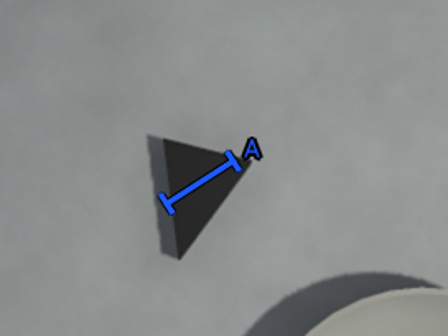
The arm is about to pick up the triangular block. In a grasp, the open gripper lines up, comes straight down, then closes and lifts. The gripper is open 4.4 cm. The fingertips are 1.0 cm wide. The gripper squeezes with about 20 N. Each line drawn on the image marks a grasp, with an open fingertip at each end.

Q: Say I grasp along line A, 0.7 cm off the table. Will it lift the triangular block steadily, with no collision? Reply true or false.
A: false
